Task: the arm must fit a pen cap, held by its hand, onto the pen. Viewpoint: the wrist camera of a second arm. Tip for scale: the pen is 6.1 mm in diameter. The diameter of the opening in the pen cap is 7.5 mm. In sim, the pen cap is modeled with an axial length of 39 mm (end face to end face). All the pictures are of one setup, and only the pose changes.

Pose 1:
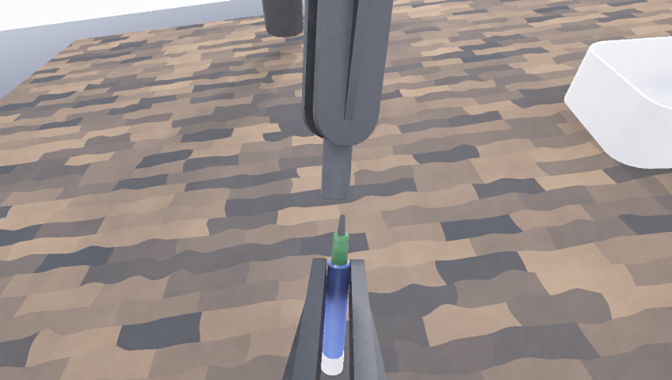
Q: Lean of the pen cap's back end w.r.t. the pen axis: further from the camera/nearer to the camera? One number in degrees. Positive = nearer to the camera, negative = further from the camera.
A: -3
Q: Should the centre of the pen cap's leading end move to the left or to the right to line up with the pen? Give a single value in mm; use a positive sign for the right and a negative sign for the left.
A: +3.1
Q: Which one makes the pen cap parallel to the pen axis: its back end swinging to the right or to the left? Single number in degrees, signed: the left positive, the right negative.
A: -1
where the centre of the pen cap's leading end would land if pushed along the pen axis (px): (334, 213)
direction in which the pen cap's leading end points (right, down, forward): [-0.05, 0.99, 0.16]

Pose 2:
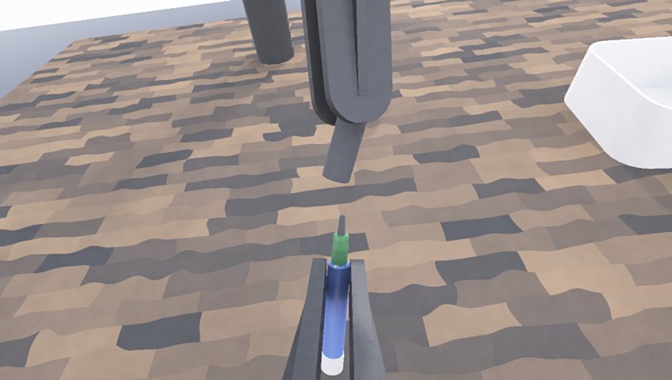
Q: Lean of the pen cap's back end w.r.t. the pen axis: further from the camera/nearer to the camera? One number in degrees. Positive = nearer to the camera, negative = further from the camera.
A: +2
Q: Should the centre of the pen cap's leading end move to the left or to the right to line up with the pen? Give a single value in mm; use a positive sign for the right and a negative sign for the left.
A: +3.4
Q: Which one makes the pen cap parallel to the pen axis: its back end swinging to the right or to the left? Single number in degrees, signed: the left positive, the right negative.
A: +12
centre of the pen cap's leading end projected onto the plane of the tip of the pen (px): (333, 211)
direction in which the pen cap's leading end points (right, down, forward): [-0.27, 0.93, 0.25]
